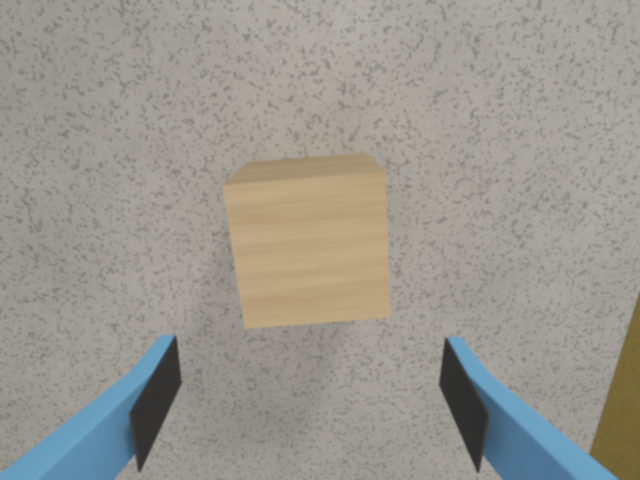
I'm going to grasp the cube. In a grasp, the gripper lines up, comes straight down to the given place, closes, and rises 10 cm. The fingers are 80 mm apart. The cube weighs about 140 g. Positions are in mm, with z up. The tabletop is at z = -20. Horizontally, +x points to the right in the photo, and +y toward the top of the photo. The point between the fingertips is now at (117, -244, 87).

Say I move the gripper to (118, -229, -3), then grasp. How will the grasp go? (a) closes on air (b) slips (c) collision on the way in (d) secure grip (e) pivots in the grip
d

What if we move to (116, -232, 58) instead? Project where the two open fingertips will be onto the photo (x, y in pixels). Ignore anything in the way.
(198, 282) and (419, 284)

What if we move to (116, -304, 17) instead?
(232, 379) and (389, 379)
